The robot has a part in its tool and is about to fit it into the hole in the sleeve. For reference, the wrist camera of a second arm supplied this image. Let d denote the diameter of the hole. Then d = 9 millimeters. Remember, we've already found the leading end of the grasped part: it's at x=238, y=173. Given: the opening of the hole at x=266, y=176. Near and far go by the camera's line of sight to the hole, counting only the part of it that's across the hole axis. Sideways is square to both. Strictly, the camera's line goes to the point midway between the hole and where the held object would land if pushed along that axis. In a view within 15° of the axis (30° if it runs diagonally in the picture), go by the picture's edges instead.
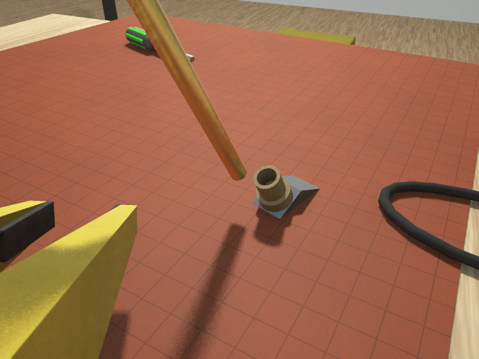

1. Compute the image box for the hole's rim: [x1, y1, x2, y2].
[256, 168, 276, 185]
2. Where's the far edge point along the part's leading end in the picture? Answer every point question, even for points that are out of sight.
x=235, y=167
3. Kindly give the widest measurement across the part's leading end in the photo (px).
17 px
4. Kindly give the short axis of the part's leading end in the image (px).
13 px
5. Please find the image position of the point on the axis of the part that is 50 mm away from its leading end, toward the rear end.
x=195, y=95
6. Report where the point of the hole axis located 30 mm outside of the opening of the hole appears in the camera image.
x=245, y=133
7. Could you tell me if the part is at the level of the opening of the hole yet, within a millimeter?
yes
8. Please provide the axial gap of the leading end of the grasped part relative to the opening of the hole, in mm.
0.2 mm
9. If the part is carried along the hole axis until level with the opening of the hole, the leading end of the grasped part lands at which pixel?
x=239, y=173
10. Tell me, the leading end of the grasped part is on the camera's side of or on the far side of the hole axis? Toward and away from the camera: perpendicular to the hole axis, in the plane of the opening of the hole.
far side
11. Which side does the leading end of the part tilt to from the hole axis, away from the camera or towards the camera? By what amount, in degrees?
away, 1°
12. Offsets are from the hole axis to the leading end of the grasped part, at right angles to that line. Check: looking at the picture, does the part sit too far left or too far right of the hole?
Too far left
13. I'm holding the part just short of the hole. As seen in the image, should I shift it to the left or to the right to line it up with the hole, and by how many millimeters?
To the right, 10.2 mm
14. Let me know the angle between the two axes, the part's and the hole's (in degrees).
1°
